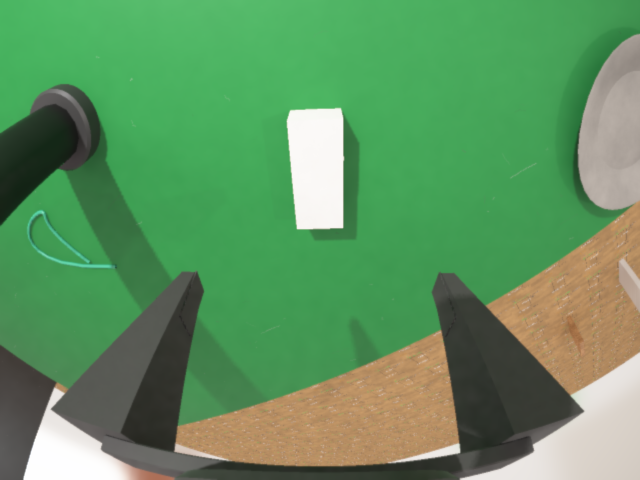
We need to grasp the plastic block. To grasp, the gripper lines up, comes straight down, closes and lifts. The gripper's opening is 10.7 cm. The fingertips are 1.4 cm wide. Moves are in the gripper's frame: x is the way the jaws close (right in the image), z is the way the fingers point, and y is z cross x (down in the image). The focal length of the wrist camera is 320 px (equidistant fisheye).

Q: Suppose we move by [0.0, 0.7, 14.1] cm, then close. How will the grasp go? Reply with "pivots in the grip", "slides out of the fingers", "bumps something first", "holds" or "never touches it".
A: holds

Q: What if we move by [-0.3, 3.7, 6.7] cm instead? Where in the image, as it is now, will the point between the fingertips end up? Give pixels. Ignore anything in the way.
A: [313, 246]

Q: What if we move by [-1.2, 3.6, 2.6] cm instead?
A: [297, 292]
